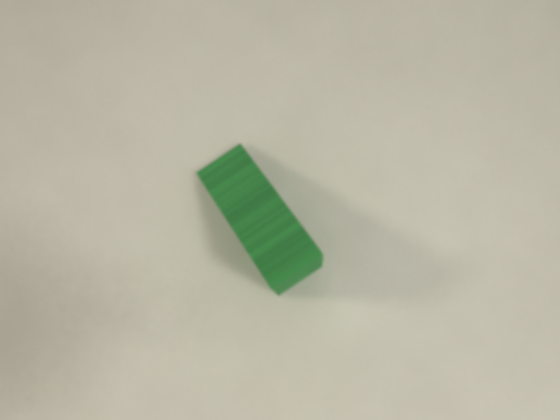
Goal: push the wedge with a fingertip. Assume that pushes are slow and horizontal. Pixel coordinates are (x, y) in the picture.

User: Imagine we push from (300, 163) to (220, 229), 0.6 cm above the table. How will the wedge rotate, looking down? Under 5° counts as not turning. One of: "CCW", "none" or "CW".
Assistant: CCW
